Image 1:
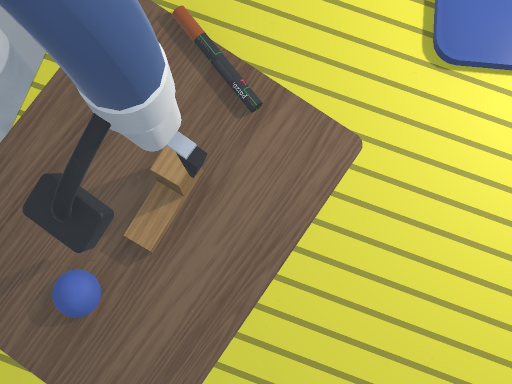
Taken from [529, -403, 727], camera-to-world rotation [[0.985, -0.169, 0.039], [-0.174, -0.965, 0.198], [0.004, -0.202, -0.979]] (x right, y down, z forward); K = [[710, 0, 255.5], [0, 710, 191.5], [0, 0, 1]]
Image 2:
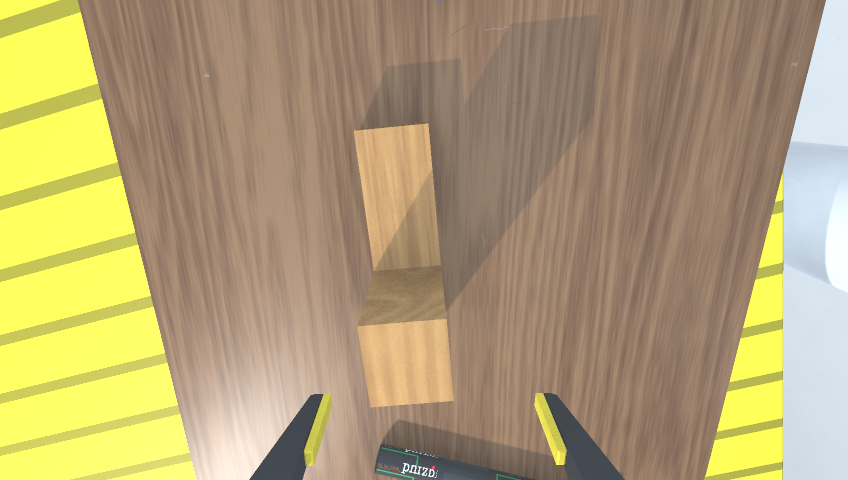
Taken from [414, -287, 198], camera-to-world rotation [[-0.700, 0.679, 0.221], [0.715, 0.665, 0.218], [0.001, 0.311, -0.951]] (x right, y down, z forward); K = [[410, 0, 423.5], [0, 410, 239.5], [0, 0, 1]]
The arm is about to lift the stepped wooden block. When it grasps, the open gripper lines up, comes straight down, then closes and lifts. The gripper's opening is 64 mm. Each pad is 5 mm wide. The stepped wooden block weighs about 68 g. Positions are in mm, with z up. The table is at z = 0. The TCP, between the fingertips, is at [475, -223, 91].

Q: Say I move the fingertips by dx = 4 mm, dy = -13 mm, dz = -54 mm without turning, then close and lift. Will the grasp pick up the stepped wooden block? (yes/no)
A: yes
